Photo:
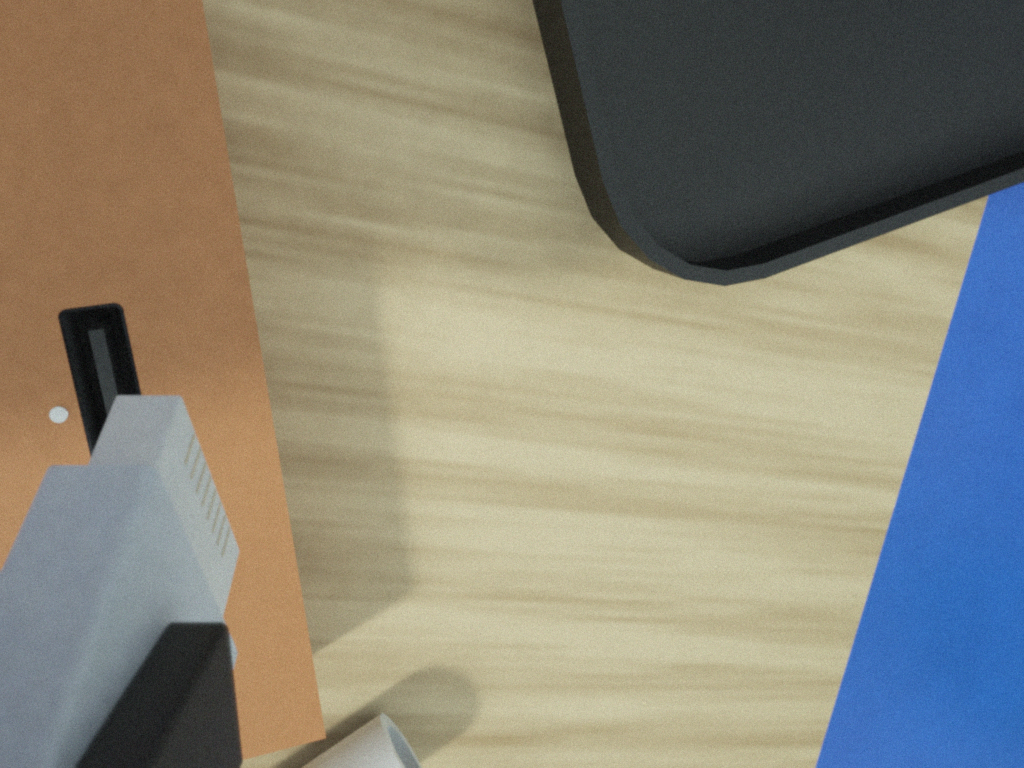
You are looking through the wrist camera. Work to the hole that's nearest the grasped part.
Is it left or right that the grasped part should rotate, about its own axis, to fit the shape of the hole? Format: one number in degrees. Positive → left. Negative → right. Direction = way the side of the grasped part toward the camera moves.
0

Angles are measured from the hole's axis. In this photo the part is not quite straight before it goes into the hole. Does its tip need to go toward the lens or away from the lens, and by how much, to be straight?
Away from the lens, 34°

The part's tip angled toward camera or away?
toward

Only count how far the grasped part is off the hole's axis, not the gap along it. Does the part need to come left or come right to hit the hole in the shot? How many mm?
Left, 9 mm

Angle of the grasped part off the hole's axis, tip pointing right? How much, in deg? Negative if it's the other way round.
7

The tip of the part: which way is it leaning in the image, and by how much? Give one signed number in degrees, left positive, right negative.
-7°

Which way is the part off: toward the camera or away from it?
Toward the camera, 3 mm.

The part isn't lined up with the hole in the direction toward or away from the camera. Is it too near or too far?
Too near
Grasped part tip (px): [184, 479]
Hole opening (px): [111, 405]
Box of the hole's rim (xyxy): [60, 305, 158, 501]
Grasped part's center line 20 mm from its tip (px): [122, 673]
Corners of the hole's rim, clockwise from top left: [60, 313], [118, 305], [158, 491], [104, 501]
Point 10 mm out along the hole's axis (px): [103, 430]
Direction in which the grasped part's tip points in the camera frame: [0.00, -0.72, 0.70]
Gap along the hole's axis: 31 mm
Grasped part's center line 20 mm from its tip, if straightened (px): [178, 572]
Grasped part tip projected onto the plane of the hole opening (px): [189, 391]
